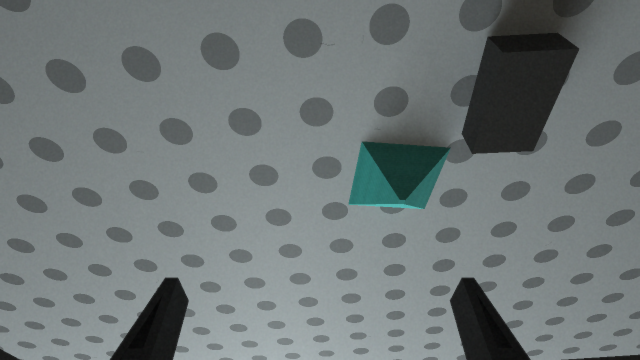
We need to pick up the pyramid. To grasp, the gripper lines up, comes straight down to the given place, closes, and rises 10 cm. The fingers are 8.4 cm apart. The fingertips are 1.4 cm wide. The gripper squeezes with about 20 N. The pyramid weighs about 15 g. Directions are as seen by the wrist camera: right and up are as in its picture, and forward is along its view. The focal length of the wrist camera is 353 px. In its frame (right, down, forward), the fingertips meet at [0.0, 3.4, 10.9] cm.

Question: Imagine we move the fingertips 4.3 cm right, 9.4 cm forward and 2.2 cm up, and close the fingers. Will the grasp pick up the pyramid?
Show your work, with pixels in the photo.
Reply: Open fingertips: [322, 199] and [467, 200]
Their height above the table: 1.0 cm
Way in: clear.
The fingers overlap it by 0.9 cm from their tips.
They meet a corner or a slope.
That's too steep for friction to hold.
Answer: No

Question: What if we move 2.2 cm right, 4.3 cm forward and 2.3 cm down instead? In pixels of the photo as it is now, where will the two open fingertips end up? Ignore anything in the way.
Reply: [274, 311] and [469, 311]

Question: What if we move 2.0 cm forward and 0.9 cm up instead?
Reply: [205, 247] and [434, 247]
